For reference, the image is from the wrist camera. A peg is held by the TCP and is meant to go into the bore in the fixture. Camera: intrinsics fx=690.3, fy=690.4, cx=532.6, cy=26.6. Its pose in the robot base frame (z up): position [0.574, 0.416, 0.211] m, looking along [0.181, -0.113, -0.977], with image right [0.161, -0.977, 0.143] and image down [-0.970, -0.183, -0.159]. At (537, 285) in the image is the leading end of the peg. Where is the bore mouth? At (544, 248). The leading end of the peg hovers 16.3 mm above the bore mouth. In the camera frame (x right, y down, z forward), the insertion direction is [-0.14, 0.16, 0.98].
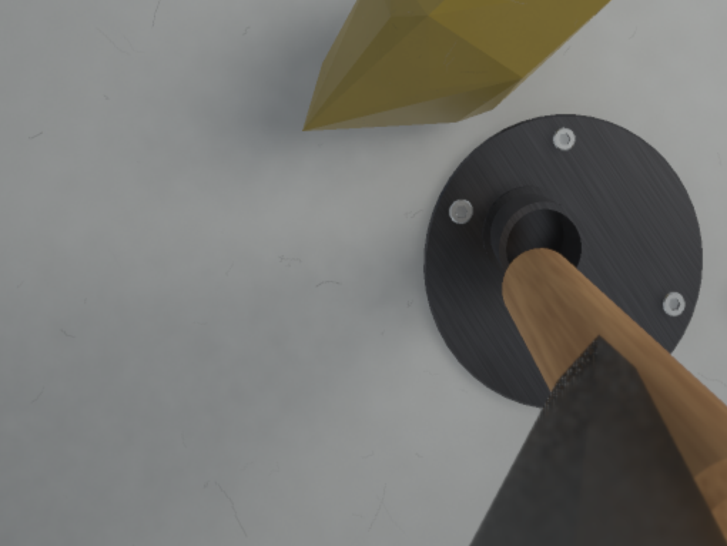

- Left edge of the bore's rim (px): (506, 249)
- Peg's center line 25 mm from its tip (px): (562, 316)
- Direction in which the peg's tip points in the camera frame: [-0.18, 0.12, 0.98]
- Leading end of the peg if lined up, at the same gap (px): (555, 259)

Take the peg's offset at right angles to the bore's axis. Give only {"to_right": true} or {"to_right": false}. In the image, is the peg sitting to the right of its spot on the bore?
{"to_right": false}

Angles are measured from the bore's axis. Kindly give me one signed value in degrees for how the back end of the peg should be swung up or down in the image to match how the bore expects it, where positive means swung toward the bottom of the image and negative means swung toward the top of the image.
-2°

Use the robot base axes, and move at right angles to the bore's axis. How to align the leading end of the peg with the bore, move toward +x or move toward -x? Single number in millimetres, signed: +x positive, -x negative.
+6.1

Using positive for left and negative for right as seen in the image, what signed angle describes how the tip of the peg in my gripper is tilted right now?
2°

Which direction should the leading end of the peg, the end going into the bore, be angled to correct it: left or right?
right

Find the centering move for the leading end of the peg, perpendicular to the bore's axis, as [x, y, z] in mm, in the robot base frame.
[6.1, -3.2, 0.0]

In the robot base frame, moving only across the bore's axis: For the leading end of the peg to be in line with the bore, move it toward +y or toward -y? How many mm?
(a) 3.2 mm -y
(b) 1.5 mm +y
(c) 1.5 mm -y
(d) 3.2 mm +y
a

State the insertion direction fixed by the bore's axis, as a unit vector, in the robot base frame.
[0.00, 0.00, -1.00]

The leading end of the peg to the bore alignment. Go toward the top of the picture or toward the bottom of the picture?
Up

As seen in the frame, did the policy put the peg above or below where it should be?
Below

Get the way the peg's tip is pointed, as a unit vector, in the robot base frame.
[0.03, 0.04, -1.00]
